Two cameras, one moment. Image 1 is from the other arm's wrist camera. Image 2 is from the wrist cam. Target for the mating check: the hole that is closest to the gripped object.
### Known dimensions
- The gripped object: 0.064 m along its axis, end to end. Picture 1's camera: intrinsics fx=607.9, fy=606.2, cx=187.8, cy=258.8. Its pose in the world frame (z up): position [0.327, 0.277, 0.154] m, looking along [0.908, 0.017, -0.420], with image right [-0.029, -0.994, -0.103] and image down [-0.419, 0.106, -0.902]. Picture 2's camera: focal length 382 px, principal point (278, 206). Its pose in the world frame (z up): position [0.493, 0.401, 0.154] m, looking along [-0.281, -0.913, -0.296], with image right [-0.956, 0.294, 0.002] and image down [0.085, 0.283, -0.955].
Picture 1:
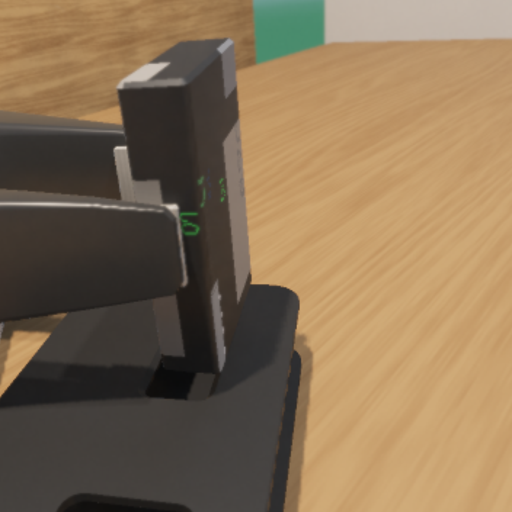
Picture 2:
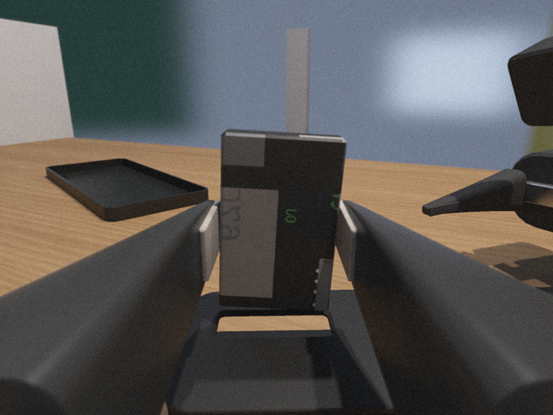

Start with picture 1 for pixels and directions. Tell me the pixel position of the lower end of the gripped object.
(212, 321)
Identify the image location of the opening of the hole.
(195, 343)
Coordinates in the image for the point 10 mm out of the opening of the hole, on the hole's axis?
(191, 309)
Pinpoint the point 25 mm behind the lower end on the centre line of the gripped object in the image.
(201, 231)
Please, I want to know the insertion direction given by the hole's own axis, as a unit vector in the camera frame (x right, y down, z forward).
[0.10, 0.90, 0.42]
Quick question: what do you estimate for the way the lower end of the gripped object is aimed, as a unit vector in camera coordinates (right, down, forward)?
[0.11, 0.88, 0.47]
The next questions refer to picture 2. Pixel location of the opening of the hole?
(273, 322)
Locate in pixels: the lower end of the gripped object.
(273, 300)
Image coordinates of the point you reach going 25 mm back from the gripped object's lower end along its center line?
(277, 240)
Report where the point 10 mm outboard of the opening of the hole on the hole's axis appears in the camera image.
(273, 299)
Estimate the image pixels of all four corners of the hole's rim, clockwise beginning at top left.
(219, 312), (326, 310), (332, 333), (214, 335)
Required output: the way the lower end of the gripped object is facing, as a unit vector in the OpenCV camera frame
[-0.06, 0.95, 0.29]
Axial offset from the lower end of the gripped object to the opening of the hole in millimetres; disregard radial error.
6.6 mm
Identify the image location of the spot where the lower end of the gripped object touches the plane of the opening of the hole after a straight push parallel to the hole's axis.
(273, 315)
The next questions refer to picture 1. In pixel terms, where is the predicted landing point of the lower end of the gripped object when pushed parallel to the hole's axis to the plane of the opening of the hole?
(214, 344)
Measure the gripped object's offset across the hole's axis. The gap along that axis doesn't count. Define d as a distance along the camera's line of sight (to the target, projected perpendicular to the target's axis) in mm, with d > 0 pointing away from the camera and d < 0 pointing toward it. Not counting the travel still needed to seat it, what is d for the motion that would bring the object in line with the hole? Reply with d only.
1.4
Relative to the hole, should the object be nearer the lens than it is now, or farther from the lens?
Farther
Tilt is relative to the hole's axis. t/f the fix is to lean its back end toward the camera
false
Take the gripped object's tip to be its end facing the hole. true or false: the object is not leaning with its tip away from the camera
false
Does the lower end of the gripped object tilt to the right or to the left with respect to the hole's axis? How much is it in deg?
1° right
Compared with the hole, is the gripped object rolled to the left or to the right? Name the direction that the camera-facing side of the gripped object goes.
left
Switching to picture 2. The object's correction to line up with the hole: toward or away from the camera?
Toward
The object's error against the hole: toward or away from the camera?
Away
